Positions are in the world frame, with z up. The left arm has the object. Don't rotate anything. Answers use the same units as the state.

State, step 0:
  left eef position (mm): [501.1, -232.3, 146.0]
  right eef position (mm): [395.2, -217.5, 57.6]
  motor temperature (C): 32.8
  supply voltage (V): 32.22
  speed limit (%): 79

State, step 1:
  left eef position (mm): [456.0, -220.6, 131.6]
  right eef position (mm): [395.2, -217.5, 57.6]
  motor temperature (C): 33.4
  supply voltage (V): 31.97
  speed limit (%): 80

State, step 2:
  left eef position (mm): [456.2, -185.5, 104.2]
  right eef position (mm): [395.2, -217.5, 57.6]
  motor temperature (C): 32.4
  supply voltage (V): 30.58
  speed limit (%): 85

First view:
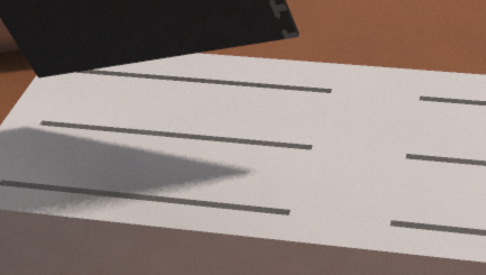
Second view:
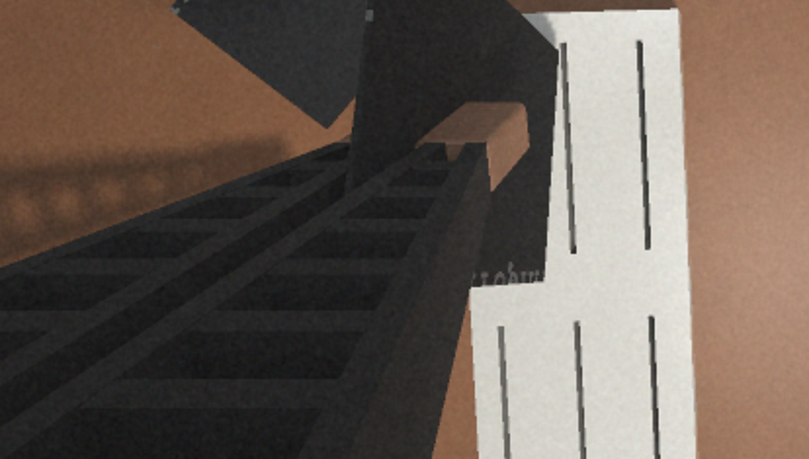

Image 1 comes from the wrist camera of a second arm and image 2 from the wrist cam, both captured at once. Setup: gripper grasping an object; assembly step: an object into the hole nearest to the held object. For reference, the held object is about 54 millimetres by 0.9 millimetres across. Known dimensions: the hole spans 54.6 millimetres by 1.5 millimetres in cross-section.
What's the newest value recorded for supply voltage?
30.58 V
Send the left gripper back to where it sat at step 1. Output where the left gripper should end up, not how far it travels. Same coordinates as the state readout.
[456.0, -220.6, 131.6]
